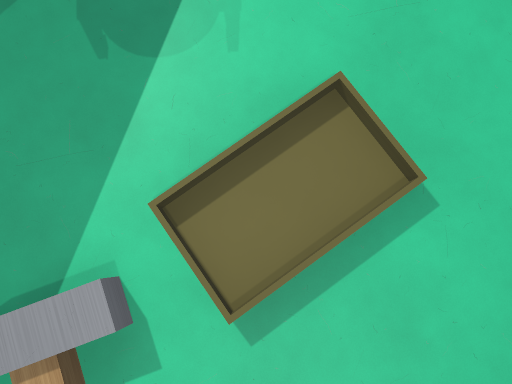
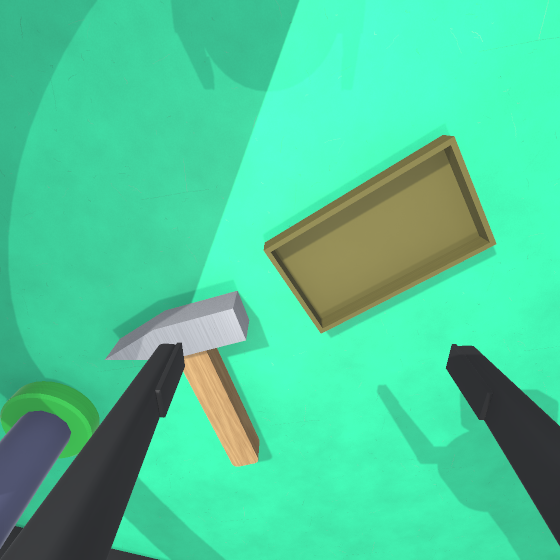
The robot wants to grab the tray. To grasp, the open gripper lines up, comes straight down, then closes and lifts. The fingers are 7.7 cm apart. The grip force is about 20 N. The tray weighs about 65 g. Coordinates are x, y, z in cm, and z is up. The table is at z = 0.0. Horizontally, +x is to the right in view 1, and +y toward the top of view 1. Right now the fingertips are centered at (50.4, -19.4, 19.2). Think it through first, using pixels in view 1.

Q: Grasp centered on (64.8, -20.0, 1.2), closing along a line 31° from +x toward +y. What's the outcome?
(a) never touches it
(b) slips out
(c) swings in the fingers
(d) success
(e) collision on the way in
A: Open fingertips: (356, 194) and (452, 134)
Their height above the table: 1.2 cm
Way in: clear.
The fingers overlap it by 0.7 cm from their tips.
Width at the pads: 0.3 cm
Once gripped, the pads press on it head-on.
Weight: about 65 g
Center of mass: (286, 194), 8.1 cm horizontally from the middle of where it's gripped
The pads can hold that.
Answer: d
